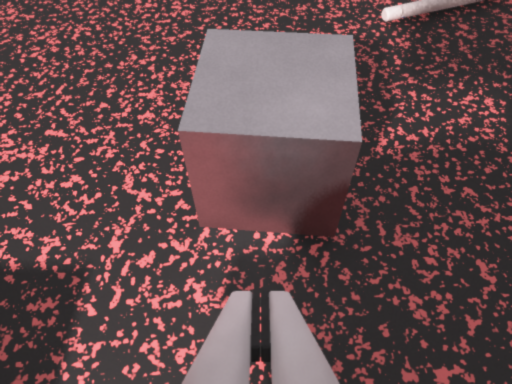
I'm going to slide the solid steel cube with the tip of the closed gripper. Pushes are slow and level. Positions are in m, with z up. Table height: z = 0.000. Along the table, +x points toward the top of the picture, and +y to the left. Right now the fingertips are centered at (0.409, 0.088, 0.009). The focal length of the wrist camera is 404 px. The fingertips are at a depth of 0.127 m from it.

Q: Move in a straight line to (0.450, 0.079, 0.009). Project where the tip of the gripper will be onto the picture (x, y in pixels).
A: (285, 191)

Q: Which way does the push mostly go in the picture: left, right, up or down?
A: up

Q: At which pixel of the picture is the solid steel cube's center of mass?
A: (272, 135)

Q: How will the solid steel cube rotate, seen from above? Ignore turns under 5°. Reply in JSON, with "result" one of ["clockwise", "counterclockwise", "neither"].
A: {"result": "counterclockwise"}

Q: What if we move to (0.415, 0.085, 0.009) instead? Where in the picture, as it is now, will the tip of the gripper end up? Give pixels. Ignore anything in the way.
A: (271, 276)
